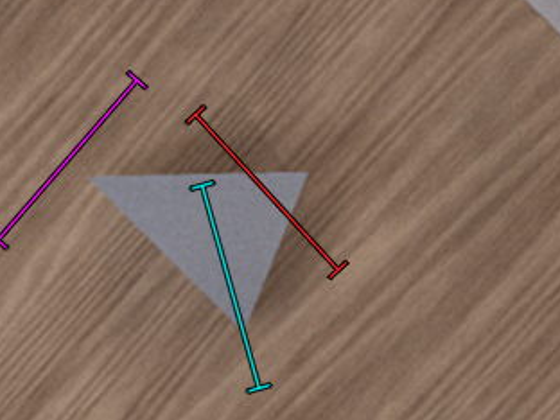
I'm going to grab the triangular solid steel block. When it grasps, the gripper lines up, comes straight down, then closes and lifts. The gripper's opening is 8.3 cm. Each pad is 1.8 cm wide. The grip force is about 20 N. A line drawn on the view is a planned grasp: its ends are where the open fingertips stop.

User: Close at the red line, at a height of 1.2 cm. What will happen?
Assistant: It slips out of the fingers as they lift.
